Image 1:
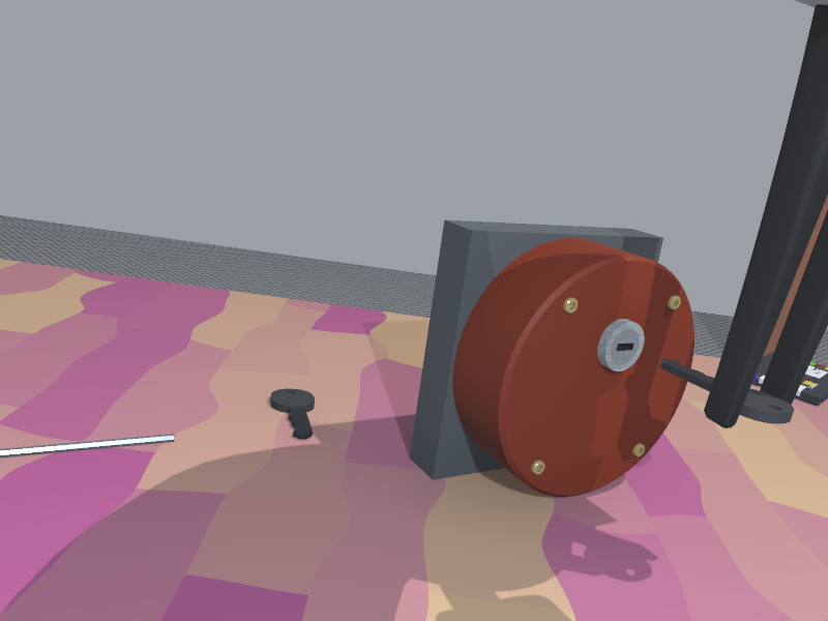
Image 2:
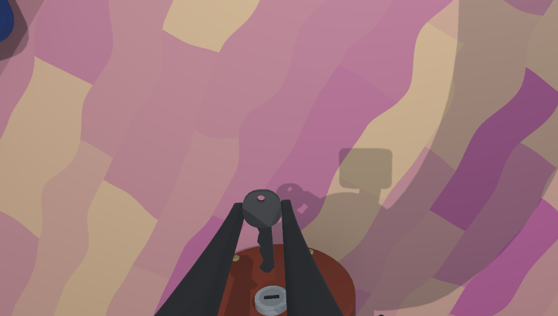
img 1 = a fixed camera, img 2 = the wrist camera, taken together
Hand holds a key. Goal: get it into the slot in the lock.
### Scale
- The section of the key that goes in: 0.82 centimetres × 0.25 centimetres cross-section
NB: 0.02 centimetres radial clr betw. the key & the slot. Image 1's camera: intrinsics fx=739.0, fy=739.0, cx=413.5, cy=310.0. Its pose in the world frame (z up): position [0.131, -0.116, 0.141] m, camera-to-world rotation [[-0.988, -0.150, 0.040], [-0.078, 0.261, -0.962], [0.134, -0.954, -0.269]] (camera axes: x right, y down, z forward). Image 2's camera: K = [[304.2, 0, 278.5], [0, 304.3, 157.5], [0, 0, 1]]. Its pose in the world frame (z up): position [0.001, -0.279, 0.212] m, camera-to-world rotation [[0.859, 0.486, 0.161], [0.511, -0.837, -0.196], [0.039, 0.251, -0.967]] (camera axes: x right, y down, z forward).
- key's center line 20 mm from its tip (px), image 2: x=264, y=238
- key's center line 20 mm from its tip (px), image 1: x=710, y=383
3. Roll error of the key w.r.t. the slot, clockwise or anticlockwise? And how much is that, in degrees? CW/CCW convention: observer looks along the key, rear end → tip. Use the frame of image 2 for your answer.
1° clockwise
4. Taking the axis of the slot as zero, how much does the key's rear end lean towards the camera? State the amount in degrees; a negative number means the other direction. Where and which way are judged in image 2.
0
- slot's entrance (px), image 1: x=625, y=346
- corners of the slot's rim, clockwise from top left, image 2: x=264, y=295, x=279, y=294, x=279, y=298, x=264, y=299
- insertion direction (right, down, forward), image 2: [0.07, 0.97, 0.25]
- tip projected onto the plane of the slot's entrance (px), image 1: x=627, y=345
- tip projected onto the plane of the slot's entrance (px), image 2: x=269, y=297
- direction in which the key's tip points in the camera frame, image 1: [-0.50, -0.30, 0.82]
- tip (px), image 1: x=663, y=361
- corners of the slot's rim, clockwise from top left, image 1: x=617, y=343, x=634, y=342, x=632, y=350, x=615, y=351
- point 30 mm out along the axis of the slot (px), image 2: x=267, y=249
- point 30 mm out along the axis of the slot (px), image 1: x=690, y=377
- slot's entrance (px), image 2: x=271, y=297
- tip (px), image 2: x=267, y=271
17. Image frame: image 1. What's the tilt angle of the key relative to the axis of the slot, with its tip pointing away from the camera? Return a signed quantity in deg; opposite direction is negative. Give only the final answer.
0
